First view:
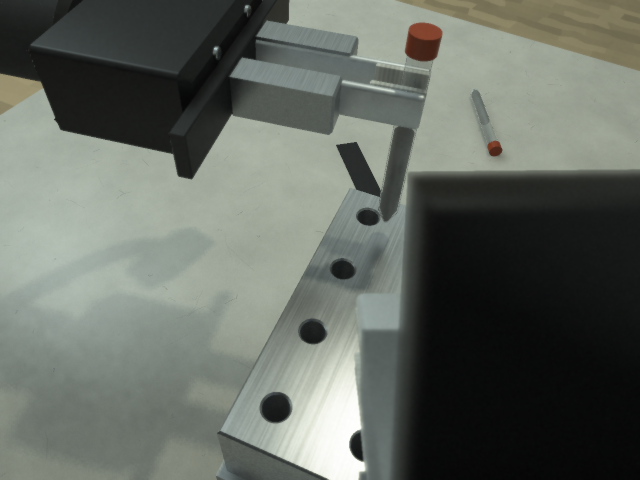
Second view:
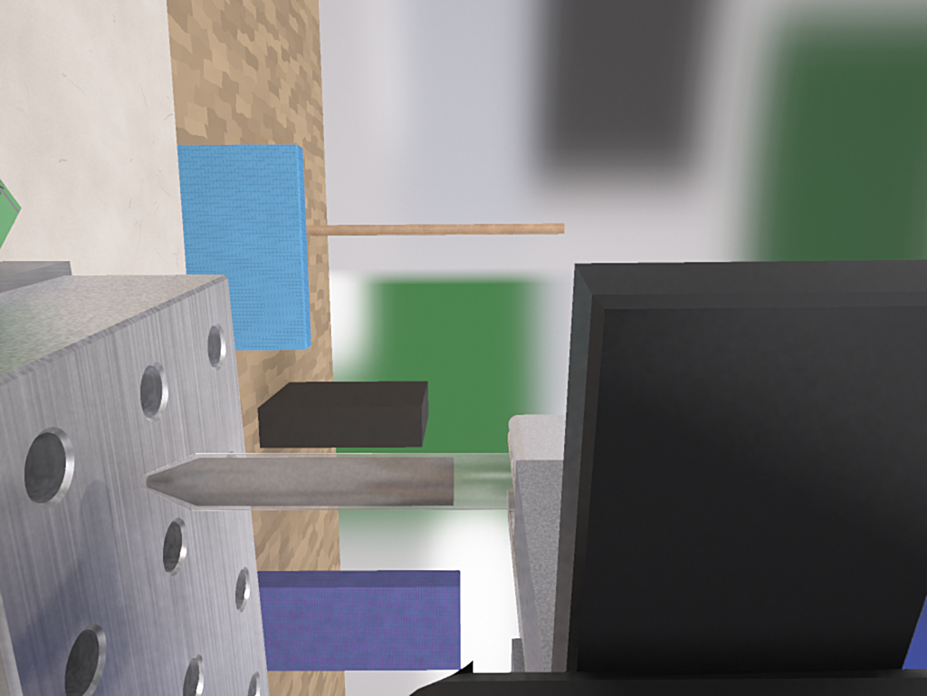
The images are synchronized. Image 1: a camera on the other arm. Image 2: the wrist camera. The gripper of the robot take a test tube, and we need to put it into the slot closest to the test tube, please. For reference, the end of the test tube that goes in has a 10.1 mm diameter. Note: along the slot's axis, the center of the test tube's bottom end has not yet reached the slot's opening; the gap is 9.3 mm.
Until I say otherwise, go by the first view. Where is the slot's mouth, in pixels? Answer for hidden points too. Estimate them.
(368, 216)
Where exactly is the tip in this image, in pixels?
(385, 221)
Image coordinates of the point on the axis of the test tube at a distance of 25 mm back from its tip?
(393, 184)
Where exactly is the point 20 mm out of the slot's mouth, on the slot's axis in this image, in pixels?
(373, 189)
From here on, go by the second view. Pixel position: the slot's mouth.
(50, 467)
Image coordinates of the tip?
(144, 481)
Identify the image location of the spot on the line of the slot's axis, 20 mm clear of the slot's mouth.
(174, 466)
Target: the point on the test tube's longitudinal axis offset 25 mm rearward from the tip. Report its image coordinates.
(283, 481)
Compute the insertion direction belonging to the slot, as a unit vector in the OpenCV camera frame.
[-1.00, 0.01, 0.00]
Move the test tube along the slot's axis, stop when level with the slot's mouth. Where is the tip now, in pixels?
(93, 481)
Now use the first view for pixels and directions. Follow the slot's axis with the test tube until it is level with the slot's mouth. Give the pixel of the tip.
(382, 233)
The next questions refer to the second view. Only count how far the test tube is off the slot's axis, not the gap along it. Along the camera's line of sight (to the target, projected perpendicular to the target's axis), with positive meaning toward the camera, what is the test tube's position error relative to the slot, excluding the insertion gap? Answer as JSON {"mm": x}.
{"mm": -12.9}
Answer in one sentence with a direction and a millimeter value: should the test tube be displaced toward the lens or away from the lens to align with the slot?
It should be displaced 12.9 mm toward the lens.
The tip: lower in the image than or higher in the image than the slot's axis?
lower
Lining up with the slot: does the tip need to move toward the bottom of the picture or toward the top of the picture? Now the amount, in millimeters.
2.5 mm up
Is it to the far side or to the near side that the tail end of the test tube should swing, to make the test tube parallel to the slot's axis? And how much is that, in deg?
0 degrees
